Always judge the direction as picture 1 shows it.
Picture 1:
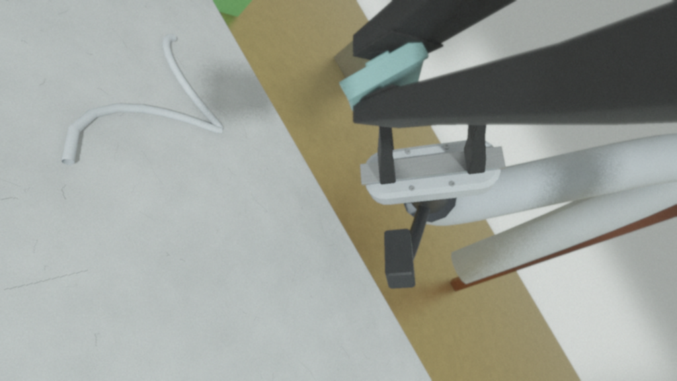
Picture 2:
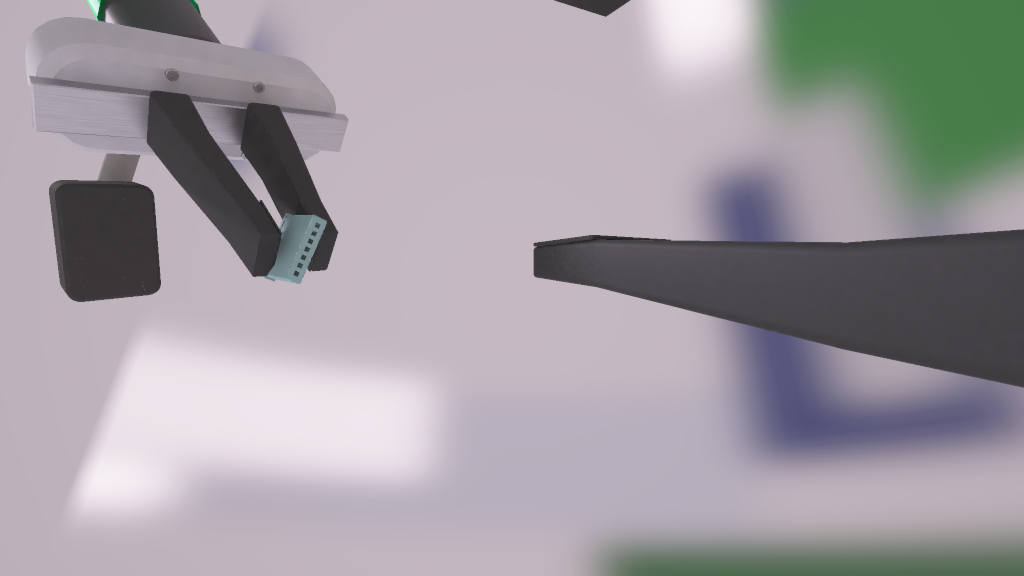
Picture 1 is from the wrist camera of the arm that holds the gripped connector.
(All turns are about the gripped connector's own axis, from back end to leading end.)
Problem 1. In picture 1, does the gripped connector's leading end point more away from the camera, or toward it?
Away
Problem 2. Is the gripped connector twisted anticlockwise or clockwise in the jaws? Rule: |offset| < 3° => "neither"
Anticlockwise
